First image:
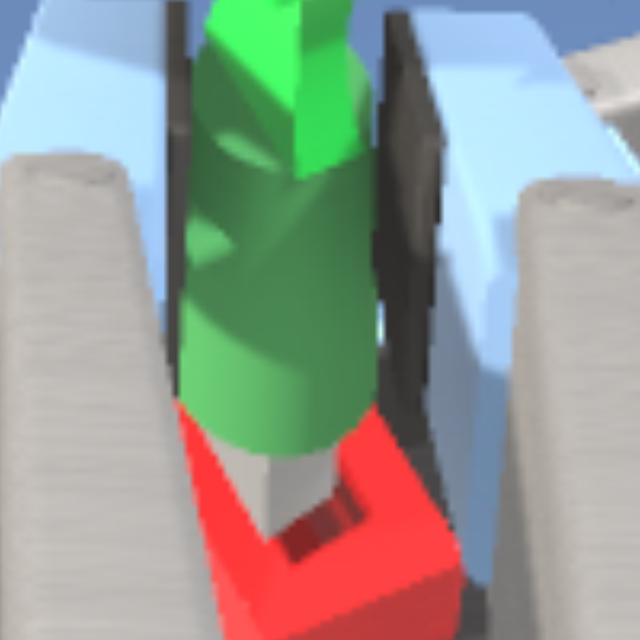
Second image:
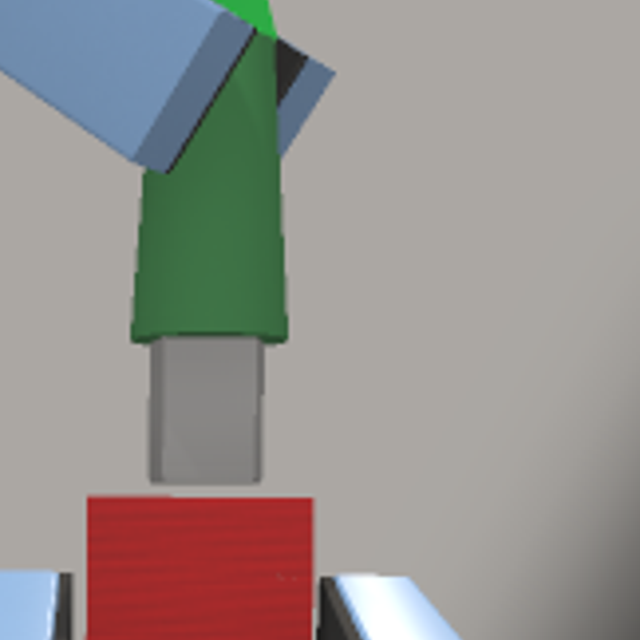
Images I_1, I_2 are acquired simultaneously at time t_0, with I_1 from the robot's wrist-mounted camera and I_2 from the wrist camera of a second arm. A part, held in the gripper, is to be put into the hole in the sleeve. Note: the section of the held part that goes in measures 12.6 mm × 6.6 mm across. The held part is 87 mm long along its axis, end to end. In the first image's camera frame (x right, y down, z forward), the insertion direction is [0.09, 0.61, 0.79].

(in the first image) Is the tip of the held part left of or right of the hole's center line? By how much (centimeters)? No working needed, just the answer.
0.24 cm left

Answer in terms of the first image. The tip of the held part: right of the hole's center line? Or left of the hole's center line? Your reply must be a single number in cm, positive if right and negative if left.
-0.24

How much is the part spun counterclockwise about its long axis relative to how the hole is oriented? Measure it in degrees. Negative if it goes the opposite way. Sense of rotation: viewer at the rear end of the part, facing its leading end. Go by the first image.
0.0
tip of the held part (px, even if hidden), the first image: [265, 462]
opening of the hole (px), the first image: [295, 477]
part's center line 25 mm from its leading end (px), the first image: [272, 285]
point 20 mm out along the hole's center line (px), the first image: [303, 341]
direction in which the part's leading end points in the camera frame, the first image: [0.09, 0.61, 0.79]
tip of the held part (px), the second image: [206, 482]
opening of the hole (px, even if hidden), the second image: [196, 499]
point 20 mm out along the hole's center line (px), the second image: [198, 314]
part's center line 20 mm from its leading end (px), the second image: [209, 298]
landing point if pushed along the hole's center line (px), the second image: [206, 500]
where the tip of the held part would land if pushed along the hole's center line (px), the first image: [264, 475]
